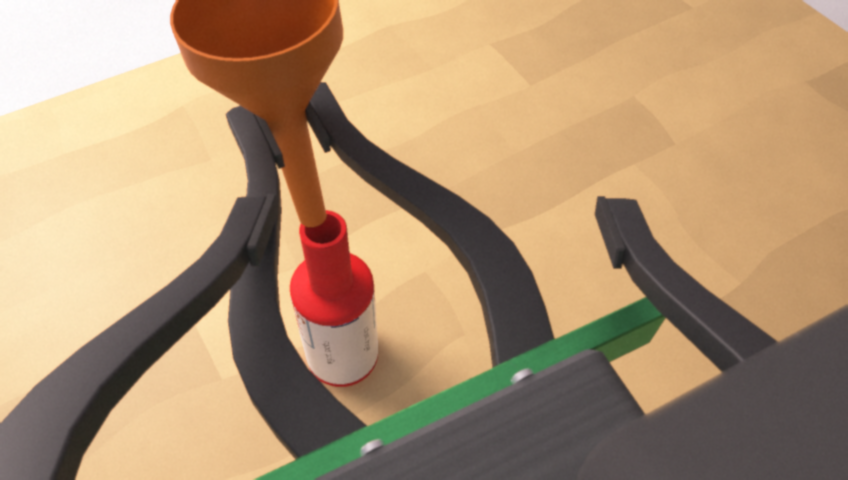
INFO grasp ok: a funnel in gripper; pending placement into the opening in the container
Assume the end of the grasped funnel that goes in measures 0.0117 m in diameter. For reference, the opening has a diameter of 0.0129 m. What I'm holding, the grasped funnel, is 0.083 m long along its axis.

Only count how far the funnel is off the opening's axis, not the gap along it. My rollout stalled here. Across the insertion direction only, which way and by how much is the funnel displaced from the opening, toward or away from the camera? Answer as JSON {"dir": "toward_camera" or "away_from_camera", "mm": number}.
{"dir": "toward_camera", "mm": 1}

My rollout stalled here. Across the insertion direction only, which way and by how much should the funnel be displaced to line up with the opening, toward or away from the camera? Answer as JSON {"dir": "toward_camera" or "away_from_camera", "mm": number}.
{"dir": "away_from_camera", "mm": 1}

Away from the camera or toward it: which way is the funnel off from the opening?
toward

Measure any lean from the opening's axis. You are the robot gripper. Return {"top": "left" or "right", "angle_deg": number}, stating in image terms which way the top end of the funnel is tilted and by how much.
{"top": "left", "angle_deg": 4}

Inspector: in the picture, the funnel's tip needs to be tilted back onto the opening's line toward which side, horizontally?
Left

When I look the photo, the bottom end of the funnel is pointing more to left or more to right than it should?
right

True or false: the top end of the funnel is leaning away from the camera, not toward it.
True

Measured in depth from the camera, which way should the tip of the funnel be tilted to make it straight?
Away from the camera

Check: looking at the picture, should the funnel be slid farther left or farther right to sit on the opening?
Farther right

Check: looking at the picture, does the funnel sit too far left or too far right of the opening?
Too far left
